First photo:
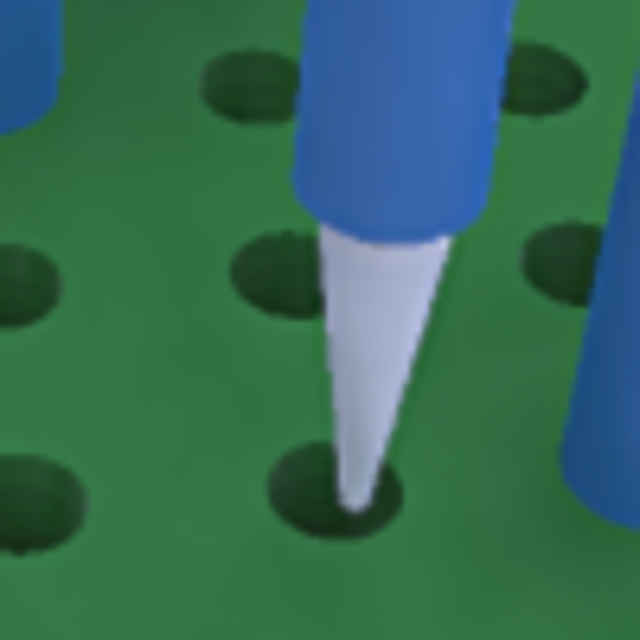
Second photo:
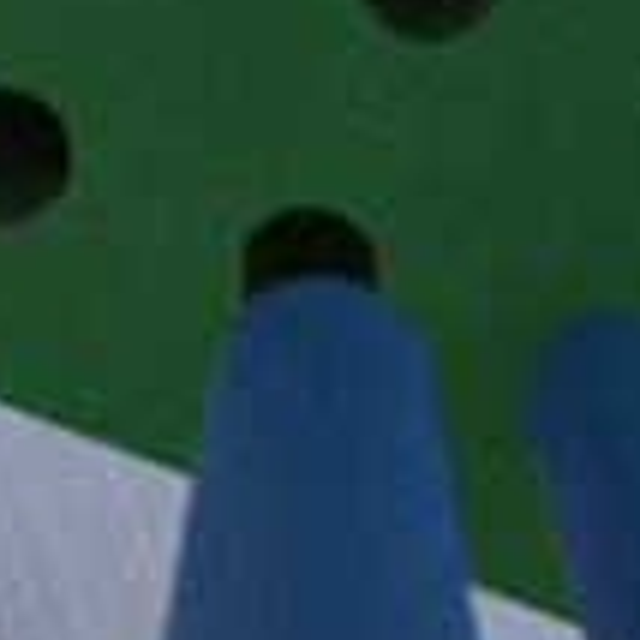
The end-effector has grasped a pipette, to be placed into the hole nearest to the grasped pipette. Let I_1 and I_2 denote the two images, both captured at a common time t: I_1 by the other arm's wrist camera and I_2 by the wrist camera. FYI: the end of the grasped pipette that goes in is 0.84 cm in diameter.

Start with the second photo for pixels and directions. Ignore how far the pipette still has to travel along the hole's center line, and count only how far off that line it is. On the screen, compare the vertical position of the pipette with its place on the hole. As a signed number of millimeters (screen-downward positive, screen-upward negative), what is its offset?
+1.4 mm
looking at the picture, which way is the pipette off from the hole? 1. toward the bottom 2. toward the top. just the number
1
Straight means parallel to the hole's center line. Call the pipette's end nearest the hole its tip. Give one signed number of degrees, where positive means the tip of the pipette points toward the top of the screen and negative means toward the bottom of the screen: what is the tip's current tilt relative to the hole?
-2
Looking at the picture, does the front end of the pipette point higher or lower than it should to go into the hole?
lower
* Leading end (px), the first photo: x=354, y=499
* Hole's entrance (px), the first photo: x=334, y=490
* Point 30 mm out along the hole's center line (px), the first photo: x=381, y=131
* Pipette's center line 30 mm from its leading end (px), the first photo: x=396, y=126
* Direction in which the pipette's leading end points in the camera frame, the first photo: [-0.01, 0.73, 0.68]
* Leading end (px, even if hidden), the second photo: x=318, y=298
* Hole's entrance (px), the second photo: x=307, y=276
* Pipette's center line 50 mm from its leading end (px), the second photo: x=319, y=497
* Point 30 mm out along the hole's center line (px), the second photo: x=302, y=397
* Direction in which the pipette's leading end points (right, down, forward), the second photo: [0.02, -0.09, 1.00]
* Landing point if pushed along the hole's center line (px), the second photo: x=318, y=297
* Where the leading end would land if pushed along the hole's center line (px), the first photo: x=354, y=501
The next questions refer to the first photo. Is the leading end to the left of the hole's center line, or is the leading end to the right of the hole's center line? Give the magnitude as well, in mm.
Right, 1.3 mm
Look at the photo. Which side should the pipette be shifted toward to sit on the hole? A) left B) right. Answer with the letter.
A
